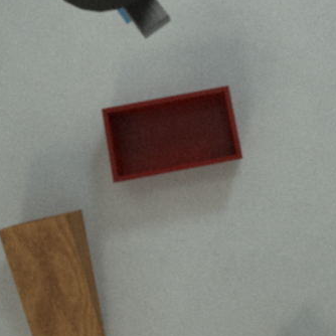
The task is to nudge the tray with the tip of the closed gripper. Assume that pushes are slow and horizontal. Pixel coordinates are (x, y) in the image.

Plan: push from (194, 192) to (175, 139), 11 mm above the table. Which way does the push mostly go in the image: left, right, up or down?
up

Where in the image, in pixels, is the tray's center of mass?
(173, 135)

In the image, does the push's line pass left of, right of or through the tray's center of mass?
Through it

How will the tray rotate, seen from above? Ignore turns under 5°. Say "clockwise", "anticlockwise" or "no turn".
no turn
